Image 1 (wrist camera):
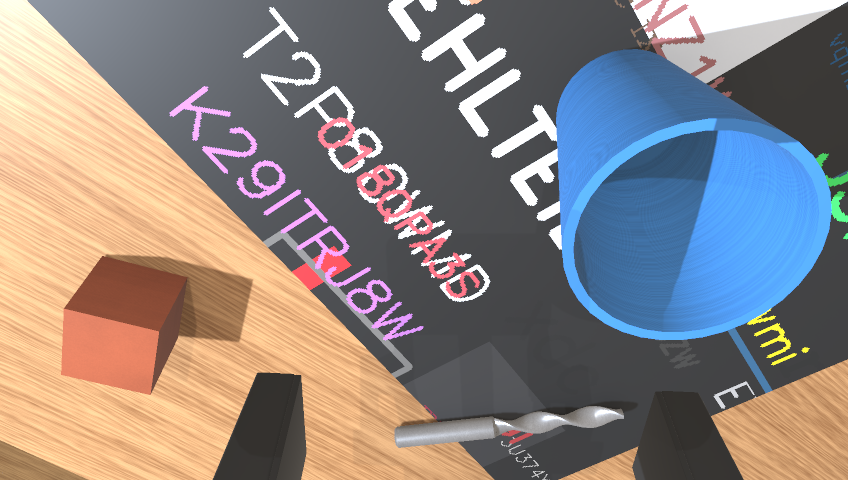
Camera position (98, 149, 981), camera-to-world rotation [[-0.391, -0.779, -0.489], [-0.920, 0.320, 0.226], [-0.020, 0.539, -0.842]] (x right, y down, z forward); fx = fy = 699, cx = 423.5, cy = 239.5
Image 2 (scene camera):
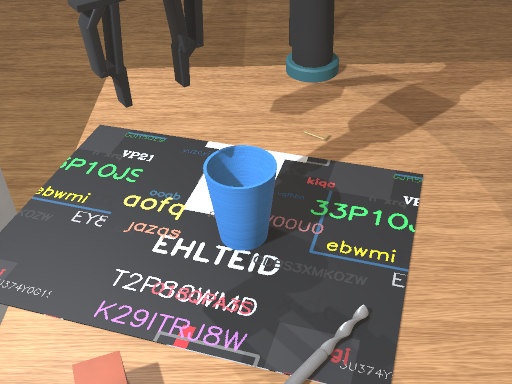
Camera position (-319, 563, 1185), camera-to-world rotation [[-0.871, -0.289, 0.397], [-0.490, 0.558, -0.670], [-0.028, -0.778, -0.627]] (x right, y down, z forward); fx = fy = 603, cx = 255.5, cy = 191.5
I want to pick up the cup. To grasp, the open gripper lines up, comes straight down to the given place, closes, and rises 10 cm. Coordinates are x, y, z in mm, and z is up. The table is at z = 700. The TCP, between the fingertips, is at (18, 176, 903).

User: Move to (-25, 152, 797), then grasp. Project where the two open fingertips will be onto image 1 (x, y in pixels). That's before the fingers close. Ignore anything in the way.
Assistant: (495, 227) and (669, 236)

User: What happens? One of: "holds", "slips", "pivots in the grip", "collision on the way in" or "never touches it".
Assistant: holds
